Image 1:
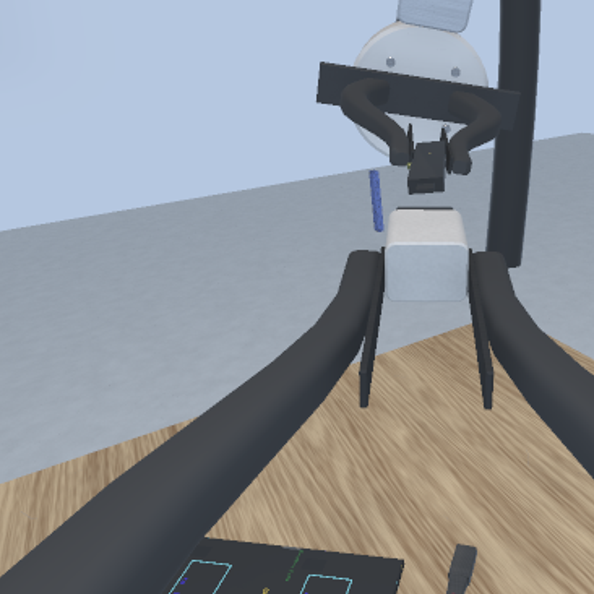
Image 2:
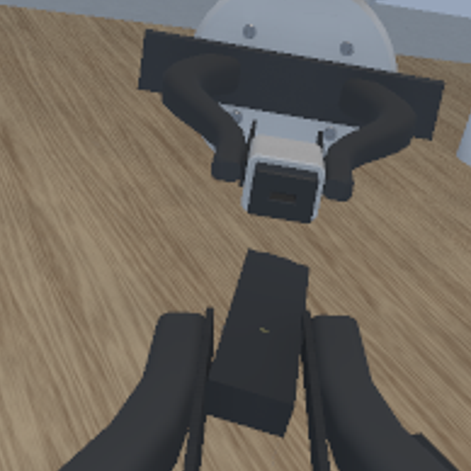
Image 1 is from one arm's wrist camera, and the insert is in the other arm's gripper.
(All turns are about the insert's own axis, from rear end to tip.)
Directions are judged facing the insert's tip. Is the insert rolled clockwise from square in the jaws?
No
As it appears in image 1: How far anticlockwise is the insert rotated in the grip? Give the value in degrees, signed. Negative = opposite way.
15
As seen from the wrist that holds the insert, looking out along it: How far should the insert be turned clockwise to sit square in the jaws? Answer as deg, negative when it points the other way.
-15
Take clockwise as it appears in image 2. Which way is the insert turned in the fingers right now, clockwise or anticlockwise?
Clockwise
